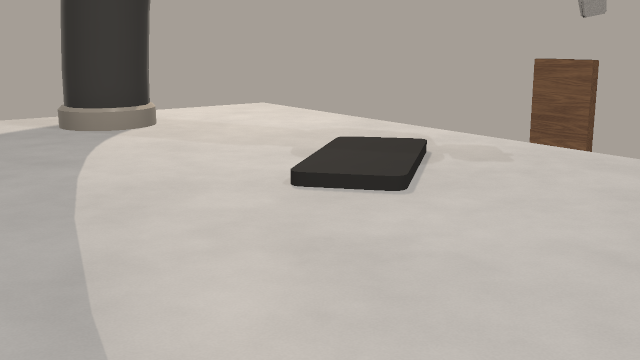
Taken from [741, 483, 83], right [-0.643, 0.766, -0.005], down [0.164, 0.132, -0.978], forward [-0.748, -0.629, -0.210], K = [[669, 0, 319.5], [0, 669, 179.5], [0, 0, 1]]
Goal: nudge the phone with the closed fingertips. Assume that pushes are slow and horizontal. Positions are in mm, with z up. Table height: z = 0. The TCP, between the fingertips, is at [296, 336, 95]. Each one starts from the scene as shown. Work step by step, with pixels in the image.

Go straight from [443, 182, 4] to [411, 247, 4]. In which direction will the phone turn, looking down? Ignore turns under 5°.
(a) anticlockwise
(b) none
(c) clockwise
Center of mass: [366, 159]
Path: [259, 161] to [370, 166]
Looking along the push, its line passes 24 mm right of the center of mass.
Pushing on the right turns it counterclockwise.
Answer: a

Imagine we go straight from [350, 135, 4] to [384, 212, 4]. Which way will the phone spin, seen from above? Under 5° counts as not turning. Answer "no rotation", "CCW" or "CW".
Center of mass: [366, 159]
Path: [301, 137] to [353, 154]
Looking along the push, its line passes 1 mm left of the center of mass.
The fingertip meets that side 50° from head-on, so it slides along it, and the force ends up left of the center of mass.
That turns it clockwise.
Answer: CW
